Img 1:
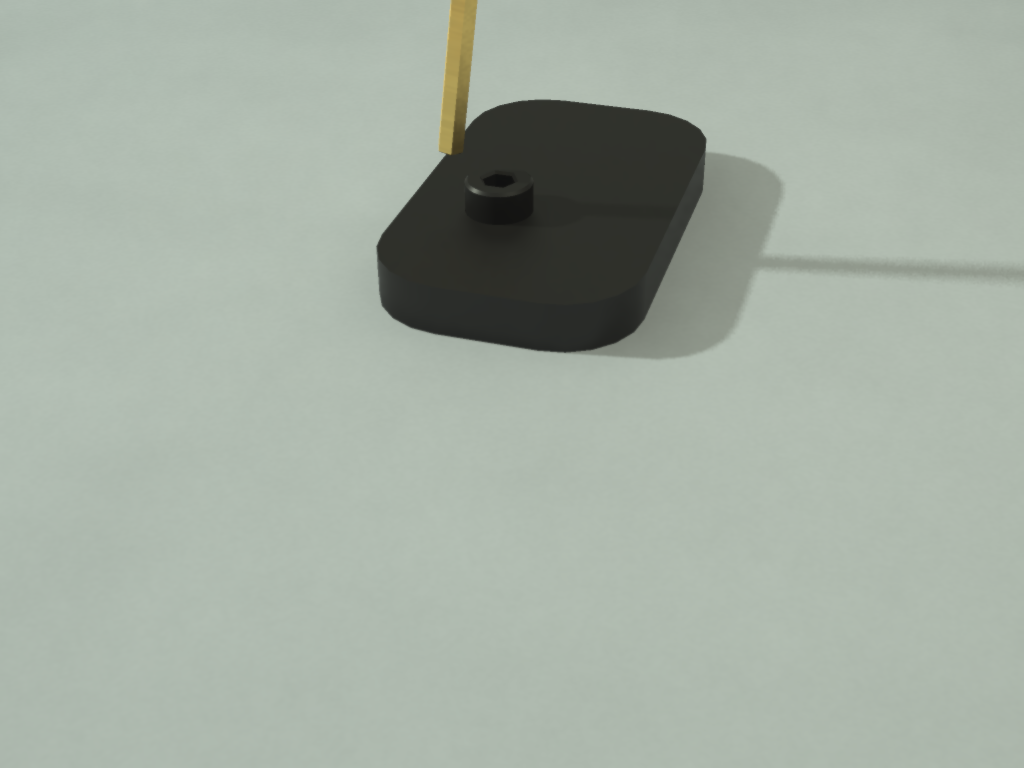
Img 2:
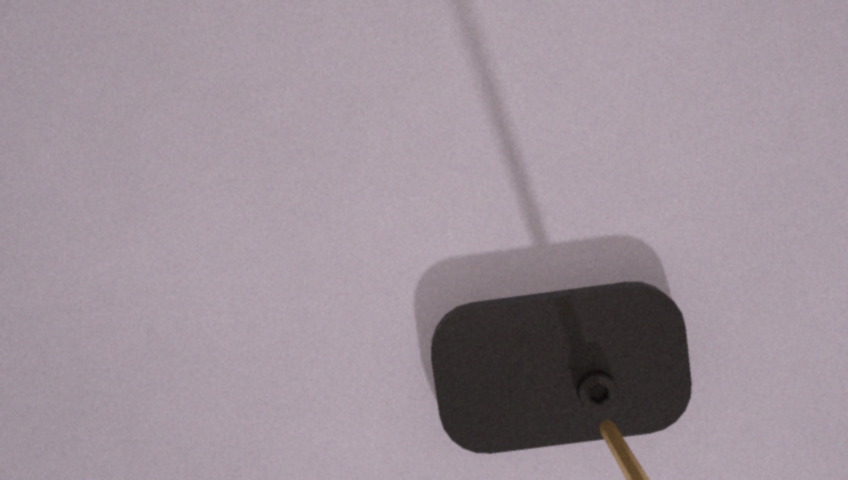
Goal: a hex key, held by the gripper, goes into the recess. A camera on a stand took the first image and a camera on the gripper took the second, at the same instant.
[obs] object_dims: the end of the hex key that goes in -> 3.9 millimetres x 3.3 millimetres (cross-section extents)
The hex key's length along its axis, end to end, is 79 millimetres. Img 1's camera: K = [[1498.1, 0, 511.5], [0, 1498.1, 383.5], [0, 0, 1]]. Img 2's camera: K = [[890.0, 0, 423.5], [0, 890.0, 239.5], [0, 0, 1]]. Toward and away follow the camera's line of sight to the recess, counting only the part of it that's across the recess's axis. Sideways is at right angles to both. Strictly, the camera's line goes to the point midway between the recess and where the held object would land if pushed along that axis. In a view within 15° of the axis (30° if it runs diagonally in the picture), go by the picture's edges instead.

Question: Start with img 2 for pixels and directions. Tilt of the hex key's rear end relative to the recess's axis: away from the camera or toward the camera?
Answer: Toward
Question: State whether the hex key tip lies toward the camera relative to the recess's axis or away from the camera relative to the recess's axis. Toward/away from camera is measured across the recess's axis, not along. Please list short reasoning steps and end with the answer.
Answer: Img 2: tip at (606, 427), recess at (599, 394)
Img 1: tip at (450, 149), recess at (498, 178)
Let g be the gap along the axis, d the offset away from img 2's camera, and s the offset to the right in img 2
s ≈ -1.9 mm
In img 2 it looks 7.4 mm out along the axis: 0.35 g + 0.94 d + 0.01 s = 7.4
In img 1 it looks 4.0 mm out along the axis: 0.9 g - 0.01 d - 0.44 s = 4.0
Solving: g = 3.6 mm, d = 6.6 mm
Final answer: Away
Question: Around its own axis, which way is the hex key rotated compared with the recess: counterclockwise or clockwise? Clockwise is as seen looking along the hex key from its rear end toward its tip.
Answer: Clockwise
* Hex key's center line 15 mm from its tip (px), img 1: (459, 47)
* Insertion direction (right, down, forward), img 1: [0.01, 0.83, 0.56]
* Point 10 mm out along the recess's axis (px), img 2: (606, 408)
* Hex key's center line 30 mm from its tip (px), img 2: (628, 463)
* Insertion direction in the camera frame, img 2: [0.03, -0.14, 0.99]
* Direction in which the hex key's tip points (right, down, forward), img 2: [0.06, -0.03, 1.00]
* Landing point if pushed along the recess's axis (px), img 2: (604, 422)
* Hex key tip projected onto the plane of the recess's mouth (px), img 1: (451, 173)
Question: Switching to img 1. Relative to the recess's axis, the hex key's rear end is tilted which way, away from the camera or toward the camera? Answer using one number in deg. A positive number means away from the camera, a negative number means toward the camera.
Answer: -1
